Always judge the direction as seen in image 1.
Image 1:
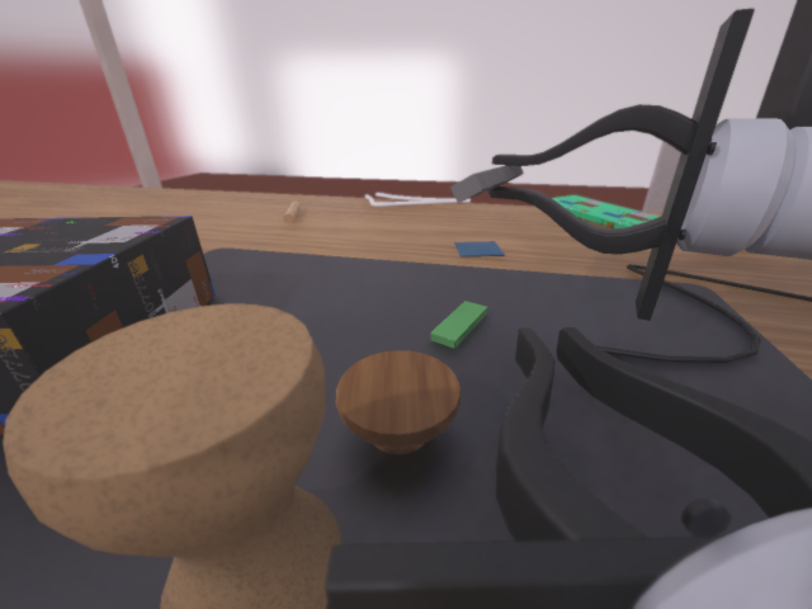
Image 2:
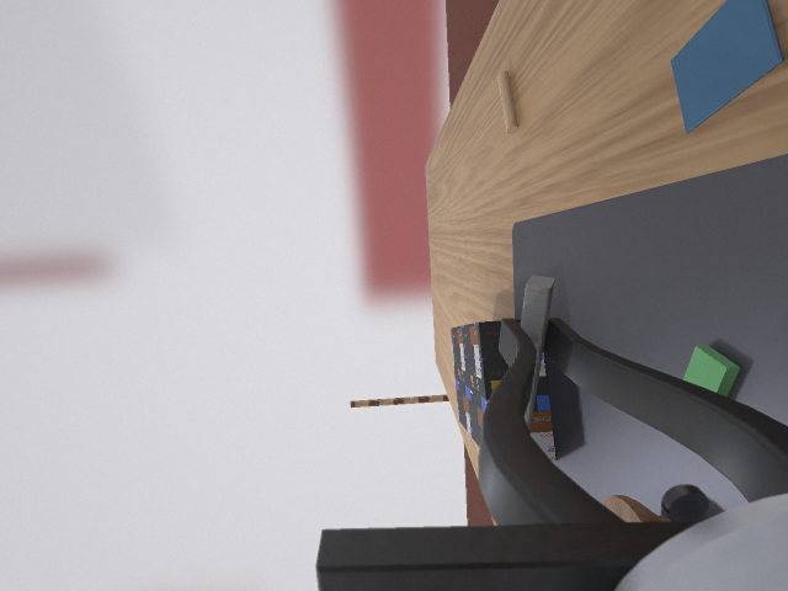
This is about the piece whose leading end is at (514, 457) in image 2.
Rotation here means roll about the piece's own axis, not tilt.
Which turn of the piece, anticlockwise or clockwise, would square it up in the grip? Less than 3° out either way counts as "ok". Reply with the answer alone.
clockwise

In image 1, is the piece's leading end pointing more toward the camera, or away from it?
toward
